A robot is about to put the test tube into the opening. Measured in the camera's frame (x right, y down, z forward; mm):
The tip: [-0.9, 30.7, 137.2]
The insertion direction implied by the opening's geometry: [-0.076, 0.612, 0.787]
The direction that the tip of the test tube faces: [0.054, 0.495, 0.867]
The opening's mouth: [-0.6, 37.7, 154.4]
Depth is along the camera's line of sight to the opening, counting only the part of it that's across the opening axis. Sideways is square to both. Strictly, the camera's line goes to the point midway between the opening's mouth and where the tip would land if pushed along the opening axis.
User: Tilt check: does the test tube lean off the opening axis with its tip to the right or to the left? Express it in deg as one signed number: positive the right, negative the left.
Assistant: +6

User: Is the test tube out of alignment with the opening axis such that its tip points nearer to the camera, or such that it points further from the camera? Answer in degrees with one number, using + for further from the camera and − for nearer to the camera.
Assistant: +9

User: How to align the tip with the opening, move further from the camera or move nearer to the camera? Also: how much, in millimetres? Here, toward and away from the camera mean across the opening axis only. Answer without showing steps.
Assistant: 5.3 mm further

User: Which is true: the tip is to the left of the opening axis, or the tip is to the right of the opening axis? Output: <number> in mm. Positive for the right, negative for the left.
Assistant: -0.9
